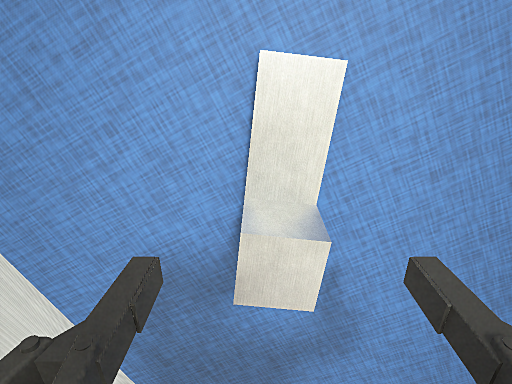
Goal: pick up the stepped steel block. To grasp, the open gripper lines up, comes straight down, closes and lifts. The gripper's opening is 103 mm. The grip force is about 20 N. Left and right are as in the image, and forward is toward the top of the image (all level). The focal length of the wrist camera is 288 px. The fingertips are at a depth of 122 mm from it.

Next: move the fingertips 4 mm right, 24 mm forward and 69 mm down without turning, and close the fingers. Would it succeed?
No

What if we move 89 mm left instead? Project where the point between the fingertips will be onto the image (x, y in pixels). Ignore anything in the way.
(73, 268)

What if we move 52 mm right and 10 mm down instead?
(396, 255)

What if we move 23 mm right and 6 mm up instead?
(340, 278)
